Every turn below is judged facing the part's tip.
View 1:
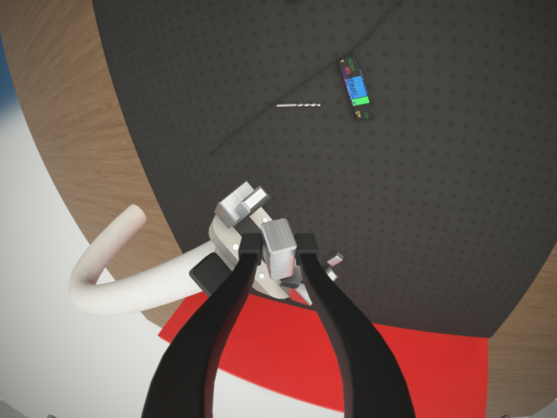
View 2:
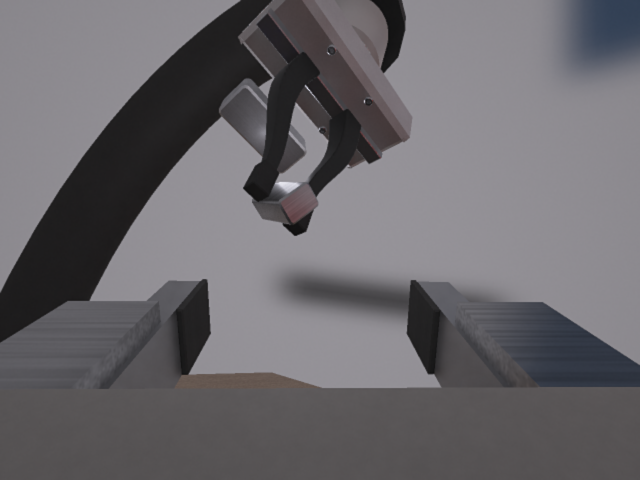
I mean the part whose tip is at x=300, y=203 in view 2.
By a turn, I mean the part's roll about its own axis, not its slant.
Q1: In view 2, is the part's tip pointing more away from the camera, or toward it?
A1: toward
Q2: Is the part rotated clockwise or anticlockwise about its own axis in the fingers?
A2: clockwise
